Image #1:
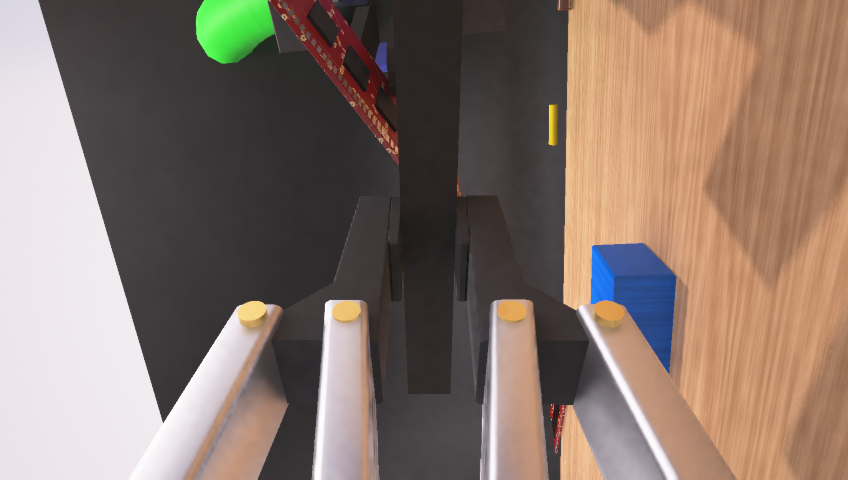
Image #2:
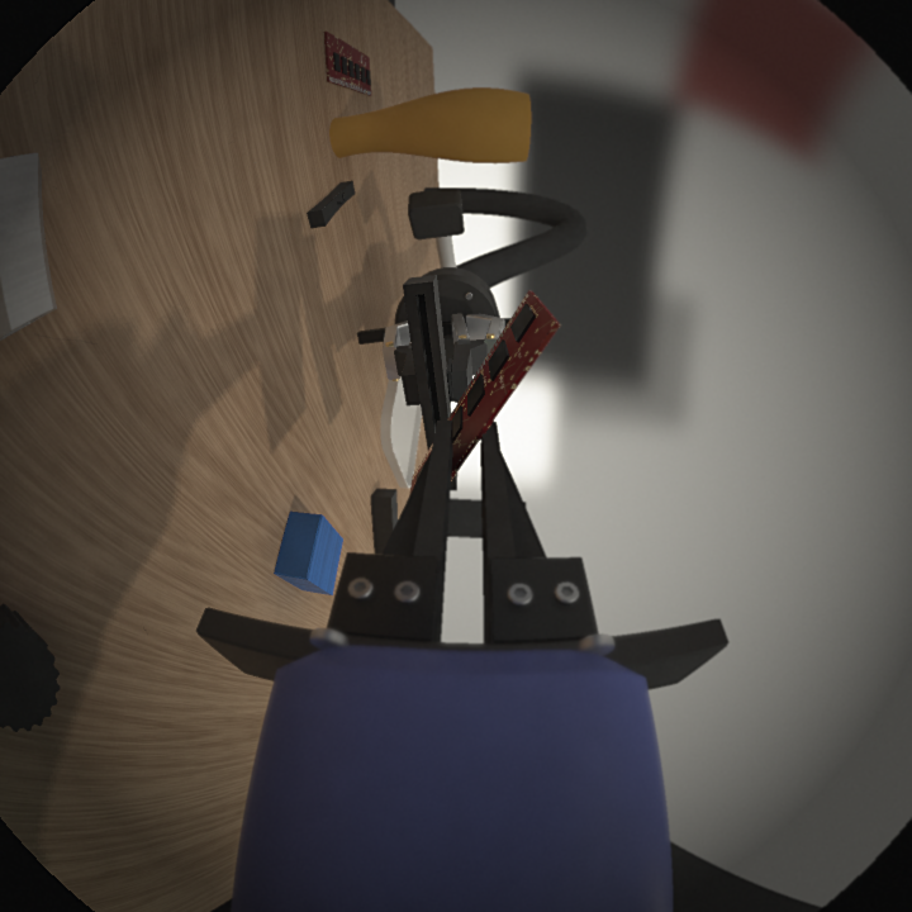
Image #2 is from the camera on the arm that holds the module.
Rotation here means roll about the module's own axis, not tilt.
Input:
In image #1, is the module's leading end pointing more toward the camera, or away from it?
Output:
toward

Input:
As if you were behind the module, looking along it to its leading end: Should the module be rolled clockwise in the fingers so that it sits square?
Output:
no

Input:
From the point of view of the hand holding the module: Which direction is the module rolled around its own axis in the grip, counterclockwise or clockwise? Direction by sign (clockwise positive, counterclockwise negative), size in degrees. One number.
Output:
+28.4

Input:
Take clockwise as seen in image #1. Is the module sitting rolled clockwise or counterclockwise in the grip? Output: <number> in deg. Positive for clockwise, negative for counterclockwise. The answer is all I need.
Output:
-28.4
